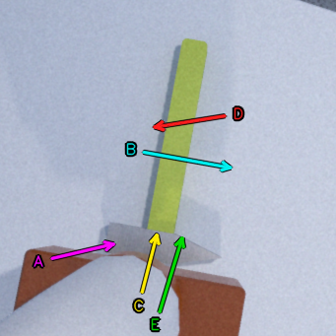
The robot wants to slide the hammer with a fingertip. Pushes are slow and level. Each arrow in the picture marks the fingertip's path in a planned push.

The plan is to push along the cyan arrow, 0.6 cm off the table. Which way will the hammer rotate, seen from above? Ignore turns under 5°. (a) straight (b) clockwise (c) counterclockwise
b
